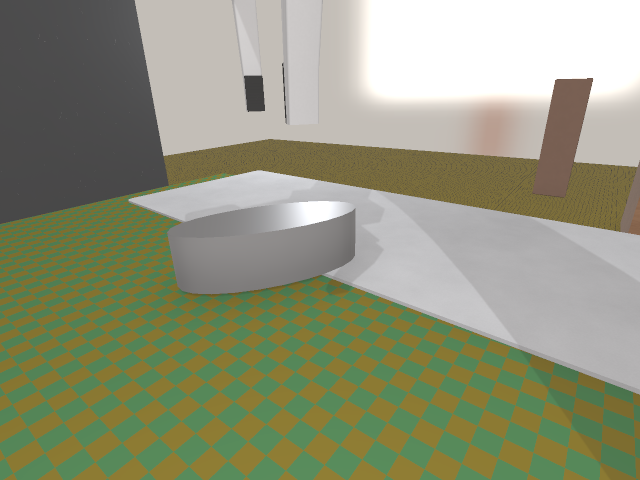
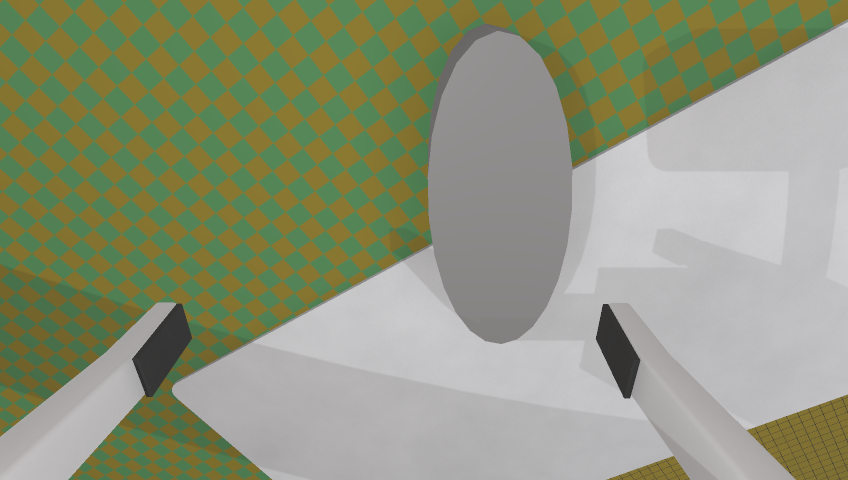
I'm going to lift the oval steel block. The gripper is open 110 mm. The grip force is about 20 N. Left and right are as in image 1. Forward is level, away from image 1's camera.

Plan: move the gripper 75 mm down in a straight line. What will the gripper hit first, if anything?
The oval steel block
